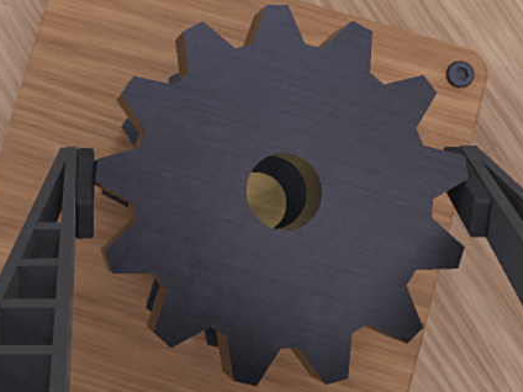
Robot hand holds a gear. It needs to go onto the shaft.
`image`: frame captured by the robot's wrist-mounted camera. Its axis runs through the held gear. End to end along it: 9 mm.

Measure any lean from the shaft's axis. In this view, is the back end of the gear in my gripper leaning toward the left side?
No

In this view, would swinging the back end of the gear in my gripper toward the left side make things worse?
No

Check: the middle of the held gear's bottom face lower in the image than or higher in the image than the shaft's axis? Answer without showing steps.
higher
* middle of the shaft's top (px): [256, 202]
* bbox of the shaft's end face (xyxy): [226, 172, 286, 232]
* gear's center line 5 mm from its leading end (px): [278, 192]
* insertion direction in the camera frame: [0.04, 0.15, 0.99]
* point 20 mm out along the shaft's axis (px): [268, 204]
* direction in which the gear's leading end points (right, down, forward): [-0.07, 0.17, 0.98]

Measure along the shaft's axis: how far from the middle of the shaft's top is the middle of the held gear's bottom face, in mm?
Hard to tell from nearly end-on: probably 17 to 38 mm. A side view would settle it.
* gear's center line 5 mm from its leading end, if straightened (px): [274, 192]
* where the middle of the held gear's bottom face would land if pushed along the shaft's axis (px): [257, 191]
